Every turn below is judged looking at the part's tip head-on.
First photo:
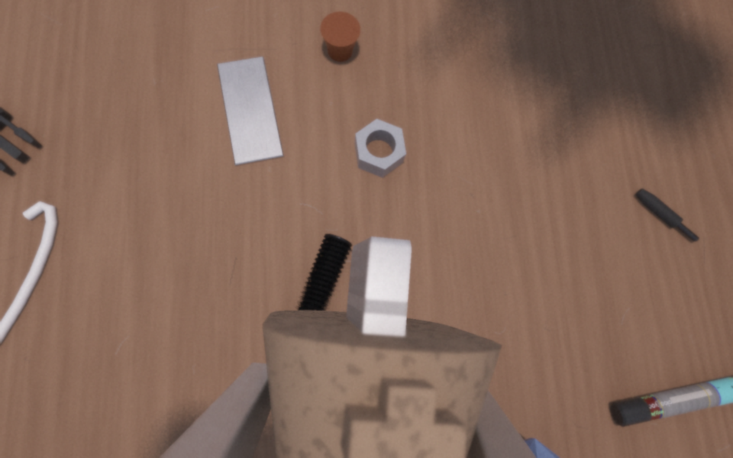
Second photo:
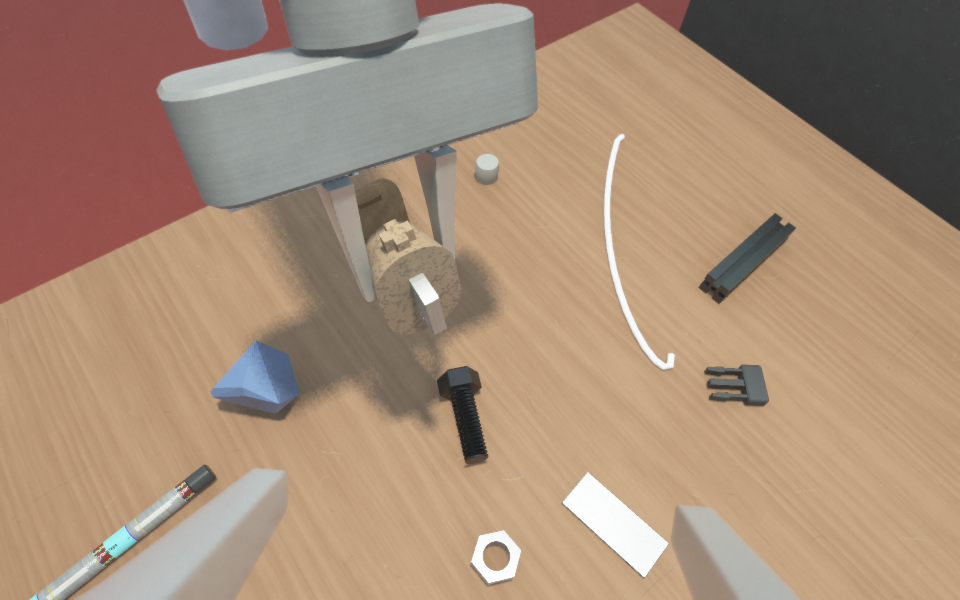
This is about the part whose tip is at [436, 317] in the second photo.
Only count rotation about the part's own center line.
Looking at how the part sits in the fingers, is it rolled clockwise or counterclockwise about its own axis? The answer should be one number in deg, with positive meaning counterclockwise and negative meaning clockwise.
9
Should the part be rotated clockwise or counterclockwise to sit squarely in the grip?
Clockwise
